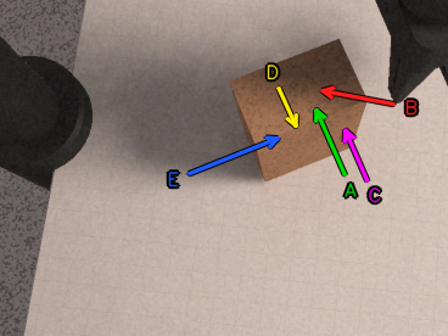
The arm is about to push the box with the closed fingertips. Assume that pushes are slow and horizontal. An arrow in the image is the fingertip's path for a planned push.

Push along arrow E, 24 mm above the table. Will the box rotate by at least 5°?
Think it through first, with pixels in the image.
The push goes from [189, 173] to [277, 138].
In the image, it goes mostly right.
The center of mass is at [298, 118]. Projected to the push's height, it's at [298, 130].
The push's line passes through the center of mass.
Pushing right, through the center of mass, slides it with almost no turn.
Answer: No
